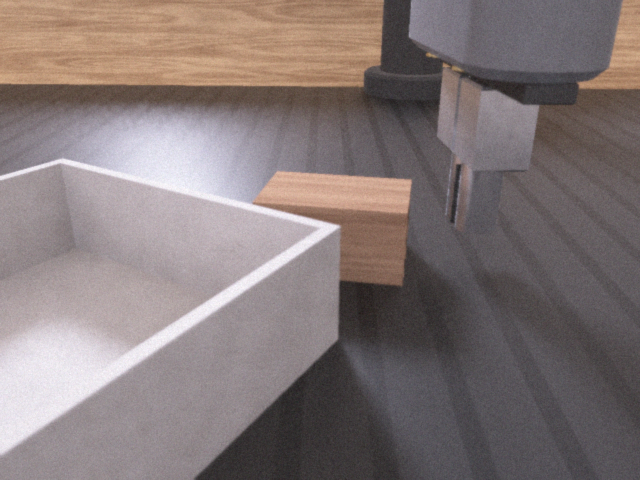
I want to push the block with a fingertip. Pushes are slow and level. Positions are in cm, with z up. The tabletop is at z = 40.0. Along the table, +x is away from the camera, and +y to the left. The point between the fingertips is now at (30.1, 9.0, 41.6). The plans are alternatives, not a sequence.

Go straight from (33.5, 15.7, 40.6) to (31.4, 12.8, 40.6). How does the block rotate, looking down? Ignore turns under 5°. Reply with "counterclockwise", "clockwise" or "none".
clockwise

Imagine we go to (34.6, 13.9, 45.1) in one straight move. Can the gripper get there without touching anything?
No.
